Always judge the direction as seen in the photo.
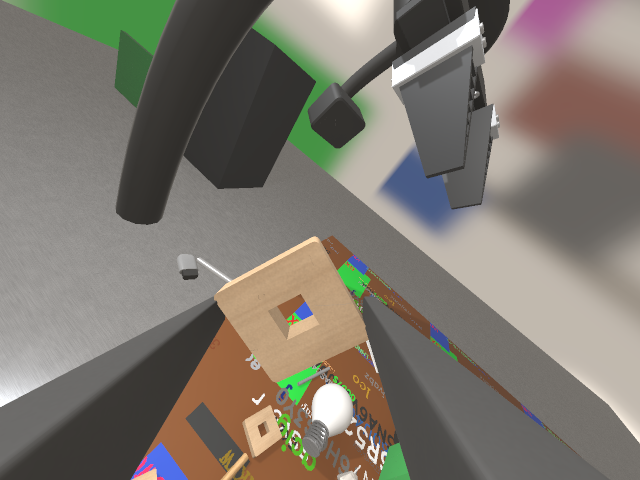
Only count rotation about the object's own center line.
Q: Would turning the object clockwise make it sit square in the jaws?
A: yes
